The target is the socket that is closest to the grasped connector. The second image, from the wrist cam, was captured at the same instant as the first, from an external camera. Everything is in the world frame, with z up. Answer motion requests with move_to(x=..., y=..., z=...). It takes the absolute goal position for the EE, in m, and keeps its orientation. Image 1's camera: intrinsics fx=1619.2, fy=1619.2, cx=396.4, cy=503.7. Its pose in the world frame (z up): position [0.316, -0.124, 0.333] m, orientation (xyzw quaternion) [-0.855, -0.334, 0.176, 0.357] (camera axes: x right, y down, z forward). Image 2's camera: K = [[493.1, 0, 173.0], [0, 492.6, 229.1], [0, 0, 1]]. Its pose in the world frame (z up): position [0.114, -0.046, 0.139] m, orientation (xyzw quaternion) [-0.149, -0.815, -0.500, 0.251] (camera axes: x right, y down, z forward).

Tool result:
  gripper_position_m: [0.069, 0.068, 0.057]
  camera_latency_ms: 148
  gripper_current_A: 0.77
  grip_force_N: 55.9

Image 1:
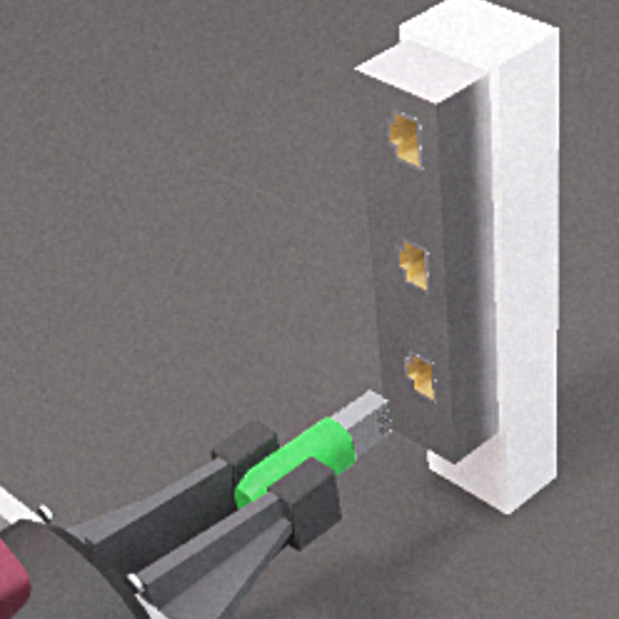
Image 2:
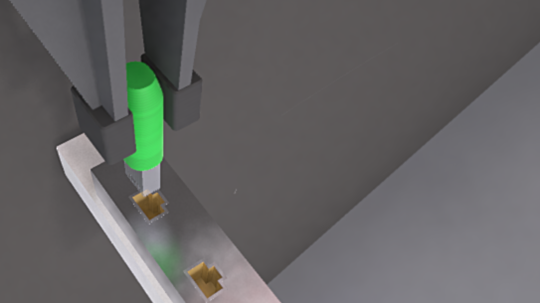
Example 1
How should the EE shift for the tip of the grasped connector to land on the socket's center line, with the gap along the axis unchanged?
move_to(x=0.067, y=0.068, z=0.057)
